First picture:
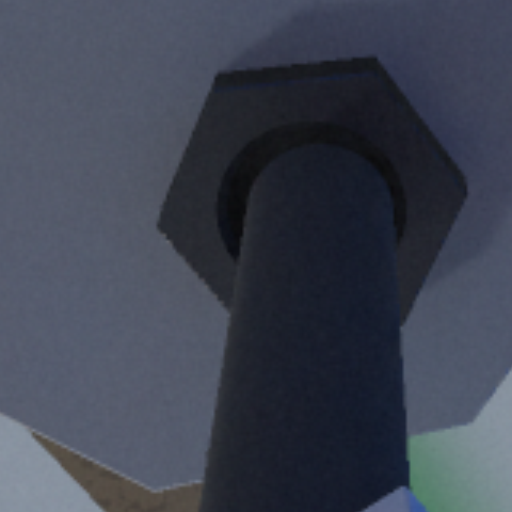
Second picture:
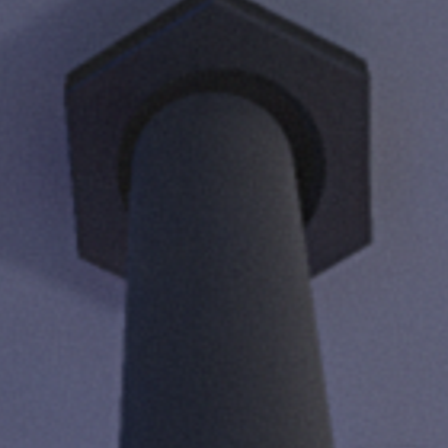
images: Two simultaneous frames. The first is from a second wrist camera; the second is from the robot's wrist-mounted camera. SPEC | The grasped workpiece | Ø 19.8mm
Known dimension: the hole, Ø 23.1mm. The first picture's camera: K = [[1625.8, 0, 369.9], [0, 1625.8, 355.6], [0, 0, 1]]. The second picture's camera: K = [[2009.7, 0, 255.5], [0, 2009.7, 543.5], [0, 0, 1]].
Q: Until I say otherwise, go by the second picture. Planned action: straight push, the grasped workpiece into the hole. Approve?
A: Yes. It's lined up and straight, so guide it straight in.
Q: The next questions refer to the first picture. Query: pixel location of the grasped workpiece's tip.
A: [320, 213]
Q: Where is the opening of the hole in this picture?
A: [311, 212]
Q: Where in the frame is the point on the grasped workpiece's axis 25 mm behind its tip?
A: [316, 289]
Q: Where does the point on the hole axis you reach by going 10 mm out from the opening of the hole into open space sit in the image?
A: [309, 240]
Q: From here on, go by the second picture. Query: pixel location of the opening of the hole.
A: [221, 170]
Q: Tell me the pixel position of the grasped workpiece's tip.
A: [212, 170]
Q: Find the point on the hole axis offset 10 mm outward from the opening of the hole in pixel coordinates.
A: [223, 200]
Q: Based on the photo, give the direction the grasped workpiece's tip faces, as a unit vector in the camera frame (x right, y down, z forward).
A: [-0.04, -0.51, 0.86]
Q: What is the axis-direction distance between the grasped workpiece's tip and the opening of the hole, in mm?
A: 1.2
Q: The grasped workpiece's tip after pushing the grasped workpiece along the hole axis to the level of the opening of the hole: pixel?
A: [212, 167]
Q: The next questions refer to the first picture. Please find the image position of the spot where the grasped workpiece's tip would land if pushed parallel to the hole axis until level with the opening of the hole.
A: [320, 210]
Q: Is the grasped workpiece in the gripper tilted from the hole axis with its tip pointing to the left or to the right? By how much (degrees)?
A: 0.1° right
